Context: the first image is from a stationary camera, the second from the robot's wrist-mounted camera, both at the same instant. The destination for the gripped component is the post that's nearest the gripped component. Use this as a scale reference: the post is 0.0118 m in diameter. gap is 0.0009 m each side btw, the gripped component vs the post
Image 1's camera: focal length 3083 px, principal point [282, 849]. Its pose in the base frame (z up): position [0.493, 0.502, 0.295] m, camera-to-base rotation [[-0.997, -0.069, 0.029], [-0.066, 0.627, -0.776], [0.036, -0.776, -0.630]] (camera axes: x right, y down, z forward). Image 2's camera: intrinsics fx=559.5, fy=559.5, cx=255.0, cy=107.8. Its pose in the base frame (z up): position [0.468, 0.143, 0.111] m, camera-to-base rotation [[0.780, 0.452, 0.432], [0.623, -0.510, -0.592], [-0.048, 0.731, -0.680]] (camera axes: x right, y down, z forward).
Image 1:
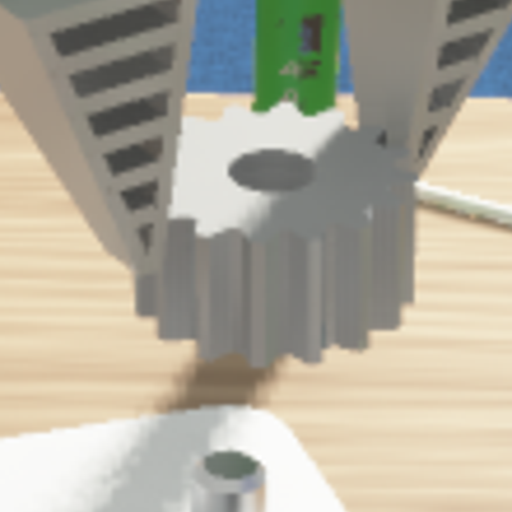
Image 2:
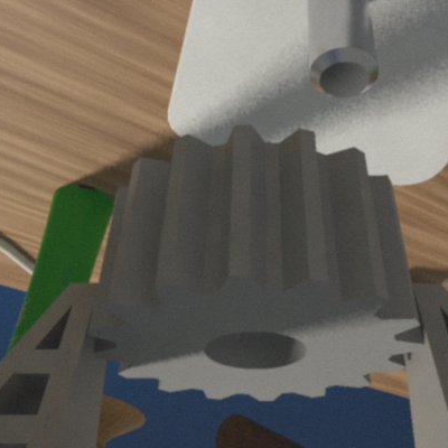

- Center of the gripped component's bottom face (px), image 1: [272, 293]
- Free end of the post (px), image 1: [230, 464]
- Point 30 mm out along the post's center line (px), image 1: [235, 290]
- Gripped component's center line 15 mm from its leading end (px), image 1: [272, 205]
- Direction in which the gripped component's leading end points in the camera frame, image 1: [0.00, 0.76, 0.65]
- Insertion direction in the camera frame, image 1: [-0.04, 0.78, 0.63]
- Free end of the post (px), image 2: [344, 80]
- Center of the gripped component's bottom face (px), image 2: [256, 215]
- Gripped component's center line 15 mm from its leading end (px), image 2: [255, 308]
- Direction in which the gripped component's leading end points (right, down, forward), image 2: [0.00, -0.73, 0.68]
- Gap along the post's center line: 20.8 mm
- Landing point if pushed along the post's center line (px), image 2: [261, 116]
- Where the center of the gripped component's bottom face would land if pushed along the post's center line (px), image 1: [268, 411]
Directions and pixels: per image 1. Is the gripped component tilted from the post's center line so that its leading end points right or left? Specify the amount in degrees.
2° right
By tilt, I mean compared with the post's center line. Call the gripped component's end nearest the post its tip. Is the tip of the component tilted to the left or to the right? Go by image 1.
The tip is tilted to the right.
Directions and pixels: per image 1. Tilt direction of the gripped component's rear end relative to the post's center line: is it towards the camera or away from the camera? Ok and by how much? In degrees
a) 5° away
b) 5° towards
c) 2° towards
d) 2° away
c
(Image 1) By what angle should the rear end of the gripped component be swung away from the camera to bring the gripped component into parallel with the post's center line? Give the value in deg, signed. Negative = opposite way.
2
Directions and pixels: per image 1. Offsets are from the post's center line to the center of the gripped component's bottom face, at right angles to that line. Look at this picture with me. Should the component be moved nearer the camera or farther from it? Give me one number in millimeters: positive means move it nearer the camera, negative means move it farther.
+16.2 mm
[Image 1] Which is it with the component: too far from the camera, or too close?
Too far from the camera, 16.2 mm.
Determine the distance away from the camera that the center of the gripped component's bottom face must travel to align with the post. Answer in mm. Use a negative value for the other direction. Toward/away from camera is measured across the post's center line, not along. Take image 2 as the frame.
-9.0
